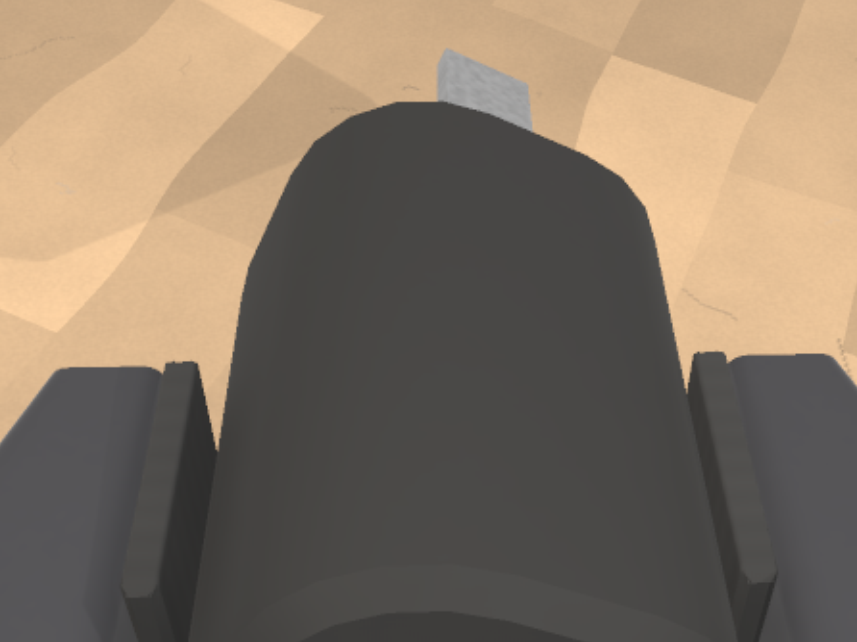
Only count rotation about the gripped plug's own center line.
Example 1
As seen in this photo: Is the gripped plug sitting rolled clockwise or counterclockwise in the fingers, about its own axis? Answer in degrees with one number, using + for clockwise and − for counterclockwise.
26
